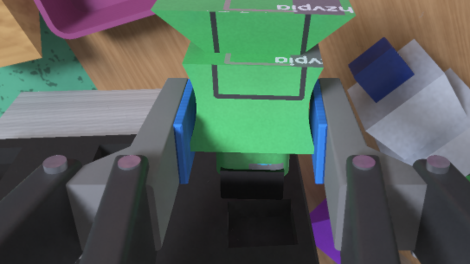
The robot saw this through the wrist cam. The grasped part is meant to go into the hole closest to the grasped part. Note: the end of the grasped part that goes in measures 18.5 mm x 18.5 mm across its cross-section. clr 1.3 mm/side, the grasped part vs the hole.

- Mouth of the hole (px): (261, 221)
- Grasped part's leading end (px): (252, 181)
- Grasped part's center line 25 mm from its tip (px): (253, 112)
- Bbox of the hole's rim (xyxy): [227, 198, 298, 248]
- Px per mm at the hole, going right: 3.2
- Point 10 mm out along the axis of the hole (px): (260, 196)
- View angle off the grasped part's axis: 53°
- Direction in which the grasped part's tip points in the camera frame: [-0.03, 0.88, 0.48]
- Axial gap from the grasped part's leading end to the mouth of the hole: 11.4 mm
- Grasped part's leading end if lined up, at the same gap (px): (260, 193)
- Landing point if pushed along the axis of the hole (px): (253, 209)
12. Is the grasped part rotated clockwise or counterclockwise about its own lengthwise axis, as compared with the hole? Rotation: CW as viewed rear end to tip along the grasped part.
Clockwise
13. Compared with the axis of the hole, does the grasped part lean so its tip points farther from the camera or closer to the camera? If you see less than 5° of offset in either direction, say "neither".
neither
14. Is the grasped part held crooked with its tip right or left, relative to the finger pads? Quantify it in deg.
2° left
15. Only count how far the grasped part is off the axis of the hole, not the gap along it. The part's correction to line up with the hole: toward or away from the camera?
Toward
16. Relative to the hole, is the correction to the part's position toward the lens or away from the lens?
Toward the lens
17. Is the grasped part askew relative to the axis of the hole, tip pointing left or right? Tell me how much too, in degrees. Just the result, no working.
2° left
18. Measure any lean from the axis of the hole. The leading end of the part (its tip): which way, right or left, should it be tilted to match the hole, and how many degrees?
Right, 2°
